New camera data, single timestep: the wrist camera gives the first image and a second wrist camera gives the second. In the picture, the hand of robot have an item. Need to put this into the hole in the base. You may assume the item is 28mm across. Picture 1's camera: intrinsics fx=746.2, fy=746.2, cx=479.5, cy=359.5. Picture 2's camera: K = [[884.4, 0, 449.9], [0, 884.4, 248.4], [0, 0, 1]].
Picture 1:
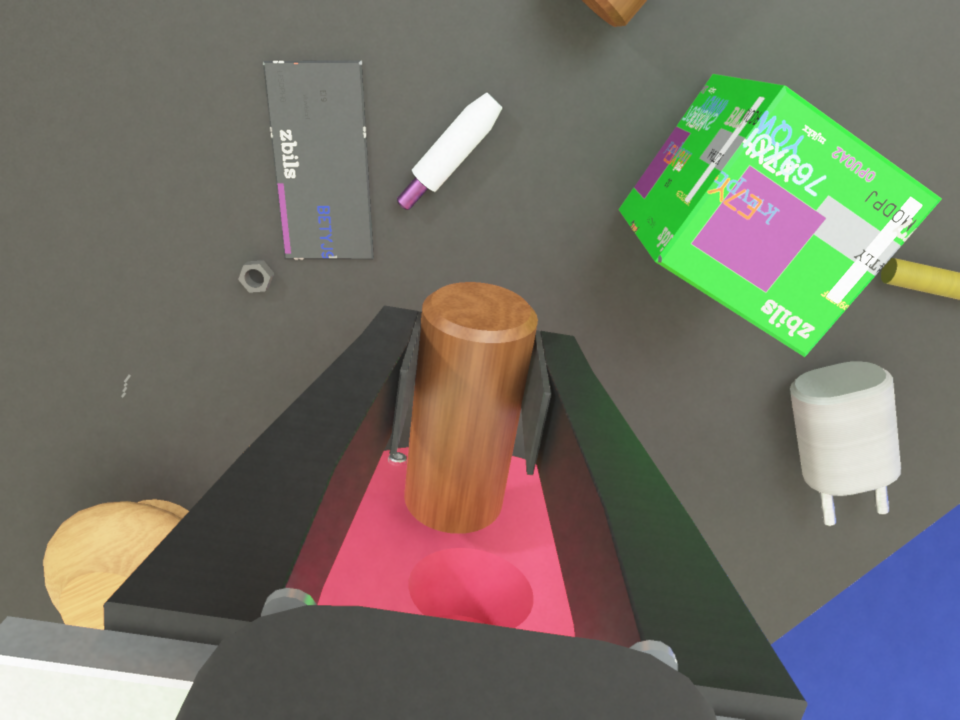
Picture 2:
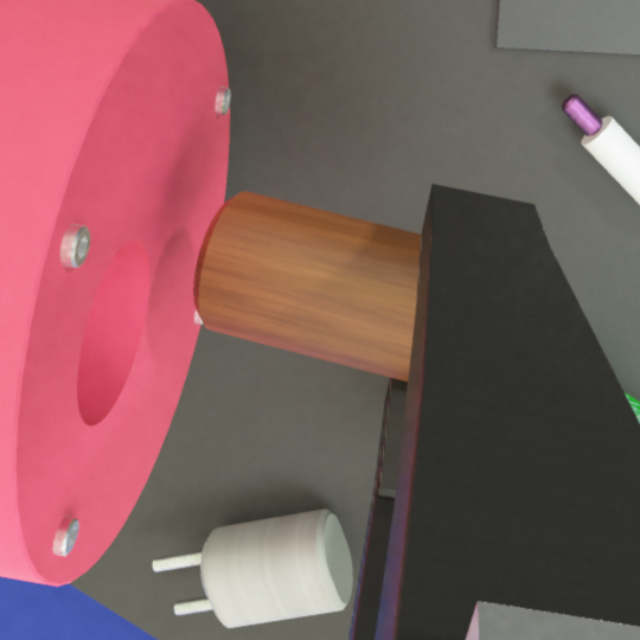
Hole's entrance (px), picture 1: [471, 588]
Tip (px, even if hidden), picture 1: [452, 502]
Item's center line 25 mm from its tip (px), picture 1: [462, 433]
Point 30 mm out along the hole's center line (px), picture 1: [489, 494]
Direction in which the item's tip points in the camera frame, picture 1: [-0.13, 0.84, 0.53]
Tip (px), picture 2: [220, 258]
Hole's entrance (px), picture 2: [116, 331]
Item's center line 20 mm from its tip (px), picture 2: [318, 282]
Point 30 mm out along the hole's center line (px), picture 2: [283, 363]
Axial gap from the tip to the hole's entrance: 12.5 mm
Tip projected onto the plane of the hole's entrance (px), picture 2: [157, 245]
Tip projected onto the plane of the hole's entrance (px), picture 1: [446, 538]
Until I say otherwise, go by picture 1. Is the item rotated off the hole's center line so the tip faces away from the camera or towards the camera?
Away
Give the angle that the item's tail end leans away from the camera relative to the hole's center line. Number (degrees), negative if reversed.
-9
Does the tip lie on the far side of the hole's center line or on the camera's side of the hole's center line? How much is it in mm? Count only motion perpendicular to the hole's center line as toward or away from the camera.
19.5 mm to the far side
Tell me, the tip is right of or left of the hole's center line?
Left
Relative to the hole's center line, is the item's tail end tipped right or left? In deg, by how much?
1° left
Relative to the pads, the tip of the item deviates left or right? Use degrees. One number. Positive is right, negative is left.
+2
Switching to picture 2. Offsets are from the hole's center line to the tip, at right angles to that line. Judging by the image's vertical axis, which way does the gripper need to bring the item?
Down
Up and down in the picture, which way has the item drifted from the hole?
Up
